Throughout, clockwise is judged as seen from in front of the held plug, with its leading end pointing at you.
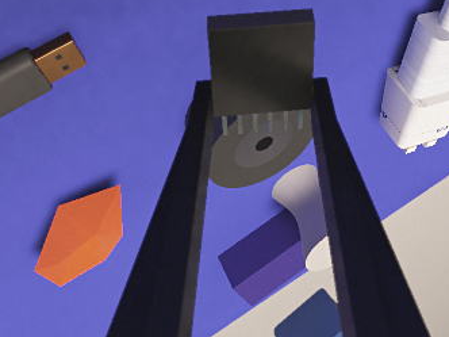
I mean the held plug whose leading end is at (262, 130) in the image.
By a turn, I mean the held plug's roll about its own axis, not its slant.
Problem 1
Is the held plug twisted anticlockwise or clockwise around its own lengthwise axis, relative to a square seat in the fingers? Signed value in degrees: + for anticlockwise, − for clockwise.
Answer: -4
